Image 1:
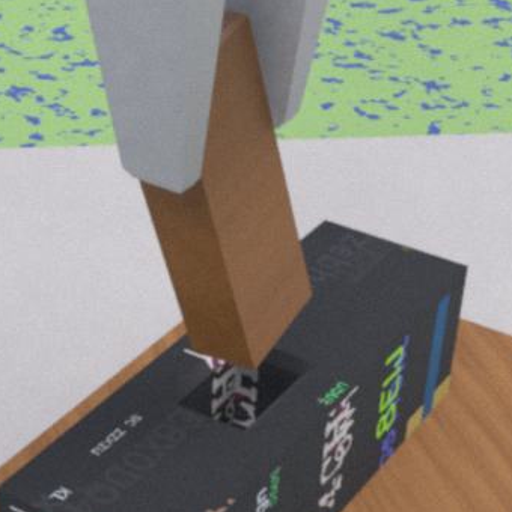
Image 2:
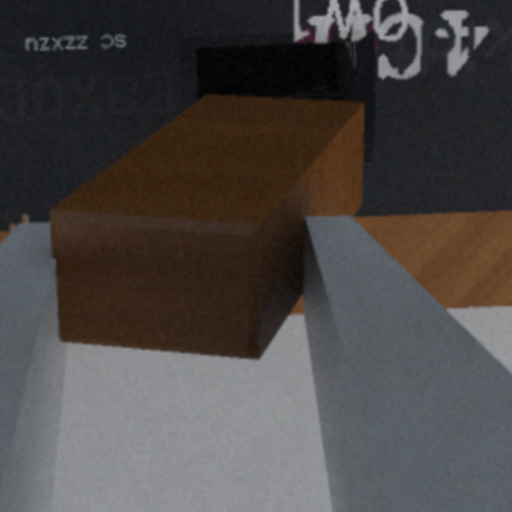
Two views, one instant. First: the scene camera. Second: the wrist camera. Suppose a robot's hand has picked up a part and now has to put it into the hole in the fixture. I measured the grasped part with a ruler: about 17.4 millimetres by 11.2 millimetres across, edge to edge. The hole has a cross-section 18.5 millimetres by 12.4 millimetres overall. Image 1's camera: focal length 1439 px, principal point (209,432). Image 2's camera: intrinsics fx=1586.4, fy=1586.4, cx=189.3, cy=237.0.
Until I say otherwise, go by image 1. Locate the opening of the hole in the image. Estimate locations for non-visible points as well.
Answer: (240,380)
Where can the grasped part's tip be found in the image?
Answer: (253,326)
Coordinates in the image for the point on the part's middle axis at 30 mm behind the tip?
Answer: (211,171)
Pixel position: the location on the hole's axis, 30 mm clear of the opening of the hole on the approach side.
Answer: (249,212)
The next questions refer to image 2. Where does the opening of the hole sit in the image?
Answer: (278,100)
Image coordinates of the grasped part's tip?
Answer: (285,147)
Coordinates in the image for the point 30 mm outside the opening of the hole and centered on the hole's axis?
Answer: (297,196)
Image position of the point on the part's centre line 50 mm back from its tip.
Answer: (154,284)
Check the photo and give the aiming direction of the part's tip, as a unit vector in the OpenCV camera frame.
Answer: [0.27, -0.27, 0.93]
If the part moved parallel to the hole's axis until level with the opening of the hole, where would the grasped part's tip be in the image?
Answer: (279,115)
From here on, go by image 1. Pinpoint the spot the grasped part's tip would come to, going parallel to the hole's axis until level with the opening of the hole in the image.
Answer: (250,384)
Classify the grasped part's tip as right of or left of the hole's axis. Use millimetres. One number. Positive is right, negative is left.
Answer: 1.6
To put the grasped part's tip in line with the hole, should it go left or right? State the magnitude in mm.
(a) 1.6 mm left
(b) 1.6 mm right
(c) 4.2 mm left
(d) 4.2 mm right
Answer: a
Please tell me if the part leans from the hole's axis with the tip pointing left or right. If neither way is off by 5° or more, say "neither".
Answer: Right
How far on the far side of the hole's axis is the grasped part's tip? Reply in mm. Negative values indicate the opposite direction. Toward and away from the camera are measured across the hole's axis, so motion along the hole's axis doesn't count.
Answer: -0.9
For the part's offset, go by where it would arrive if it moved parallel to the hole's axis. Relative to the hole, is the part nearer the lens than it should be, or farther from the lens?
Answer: Nearer
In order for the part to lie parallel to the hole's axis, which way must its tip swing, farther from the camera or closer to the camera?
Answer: Closer
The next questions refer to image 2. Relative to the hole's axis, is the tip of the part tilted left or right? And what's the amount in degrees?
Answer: Right, 14°
